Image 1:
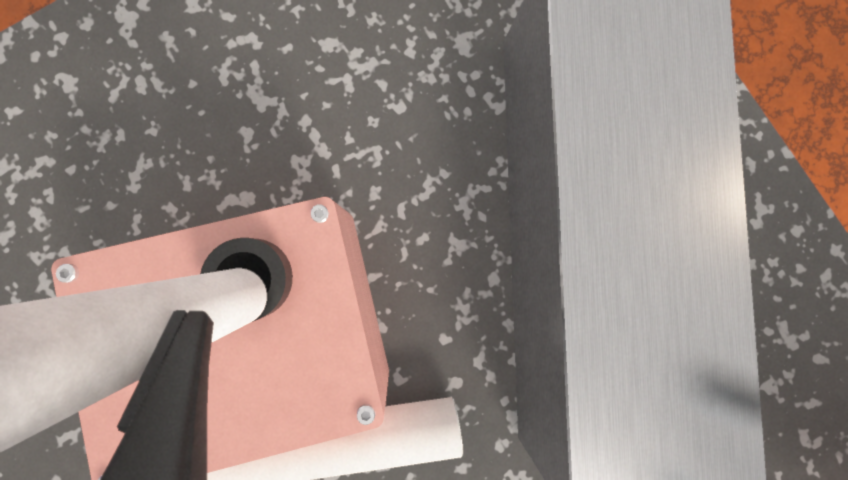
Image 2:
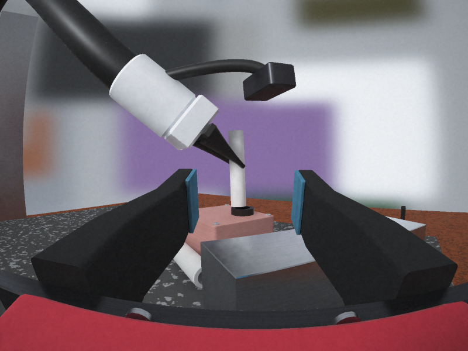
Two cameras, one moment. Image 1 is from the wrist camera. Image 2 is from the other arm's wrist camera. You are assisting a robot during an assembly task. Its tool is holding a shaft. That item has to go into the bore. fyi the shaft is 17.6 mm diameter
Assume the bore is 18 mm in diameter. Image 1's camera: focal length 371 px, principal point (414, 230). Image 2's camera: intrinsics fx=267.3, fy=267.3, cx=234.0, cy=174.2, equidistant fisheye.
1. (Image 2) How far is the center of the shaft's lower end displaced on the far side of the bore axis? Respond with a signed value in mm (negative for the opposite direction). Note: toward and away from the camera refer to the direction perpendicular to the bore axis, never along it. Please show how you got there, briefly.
Image 2: tip at (238, 205), bore at (242, 207)
Image 1: tip at (238, 296), bore at (242, 280)
Let g be the gap along the axis, d the offset away from image 2's camera, and s the offset to the right in image 2
s ≈ -4.7 mm
In image 2 it looks 2.2 mm out along the axis: 0.98 g + 0.18 d = 2.2
In image 1 it looks 2.0 mm out along the axis: 0.39 g + 0.78 d - 0.49 s = 2.0
Solving: g = 2.6 mm, d = -1.7 mm
Answer: -1.7

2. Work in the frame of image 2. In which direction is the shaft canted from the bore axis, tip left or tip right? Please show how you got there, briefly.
Tip at (238, 205)
50 mm back along its center line: (237, 163)
If it were straight, that would be at (238, 163)
The difference has a component of 1.3 px left
At about 0.86 px/mm, that's 1.3 / 0.86 = 1.5 mm
Its rear end leans asin(1.5 / 50) = 2° that way, so its tip points right
Answer: right
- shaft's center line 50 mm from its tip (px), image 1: (110, 338)
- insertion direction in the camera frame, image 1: [-0.04, 0.06, 1.00]
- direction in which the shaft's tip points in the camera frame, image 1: [-0.03, 0.03, 1.00]
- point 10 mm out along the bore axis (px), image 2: (242, 199)
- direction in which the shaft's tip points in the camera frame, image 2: [0.04, 1.00, 0.06]
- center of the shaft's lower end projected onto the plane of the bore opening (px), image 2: (238, 207)
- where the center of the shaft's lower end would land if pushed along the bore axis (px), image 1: (241, 295)

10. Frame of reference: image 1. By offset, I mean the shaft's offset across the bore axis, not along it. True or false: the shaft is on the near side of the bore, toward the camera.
False

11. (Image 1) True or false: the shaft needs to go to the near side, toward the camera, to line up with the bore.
True
